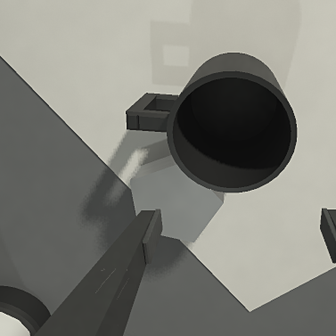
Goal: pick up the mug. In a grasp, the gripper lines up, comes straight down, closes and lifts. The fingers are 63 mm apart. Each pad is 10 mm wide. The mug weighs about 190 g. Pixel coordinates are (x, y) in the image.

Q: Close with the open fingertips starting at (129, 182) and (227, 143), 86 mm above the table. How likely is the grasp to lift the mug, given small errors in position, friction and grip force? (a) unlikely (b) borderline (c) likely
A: a
